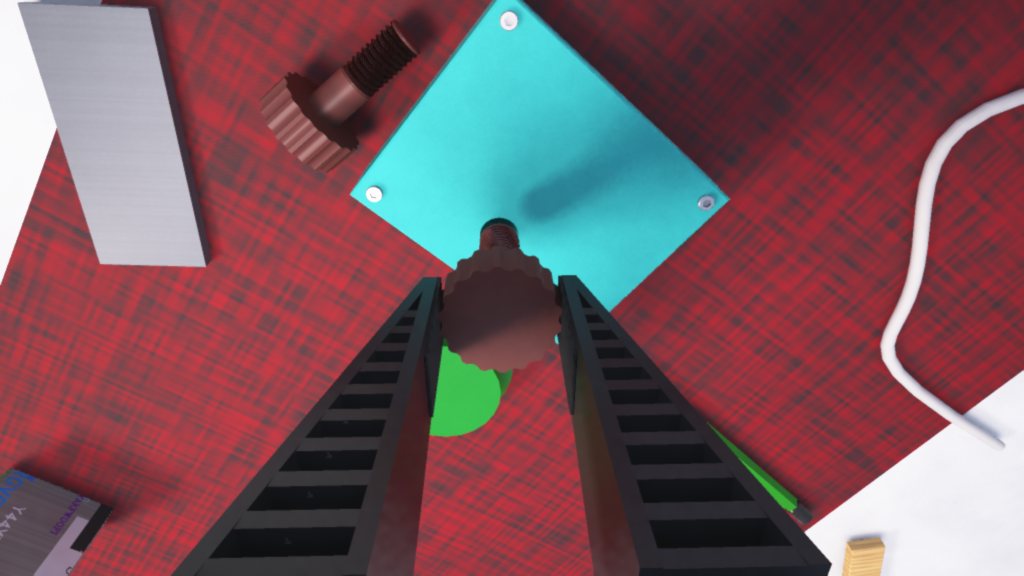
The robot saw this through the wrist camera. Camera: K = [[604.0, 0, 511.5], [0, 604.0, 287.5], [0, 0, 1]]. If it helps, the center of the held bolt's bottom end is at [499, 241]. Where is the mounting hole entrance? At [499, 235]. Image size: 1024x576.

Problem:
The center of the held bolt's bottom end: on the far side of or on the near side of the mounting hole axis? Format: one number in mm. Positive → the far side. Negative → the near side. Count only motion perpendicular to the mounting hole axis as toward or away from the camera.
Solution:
-3
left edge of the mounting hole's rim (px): [479, 235]
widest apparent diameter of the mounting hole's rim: 39 px
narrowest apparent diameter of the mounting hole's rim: 35 px
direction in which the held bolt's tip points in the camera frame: [-0.02, -0.48, 0.88]
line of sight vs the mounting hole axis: 24°
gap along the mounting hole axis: 11 mm
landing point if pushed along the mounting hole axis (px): [499, 226]
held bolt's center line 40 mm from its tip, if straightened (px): [500, 310]
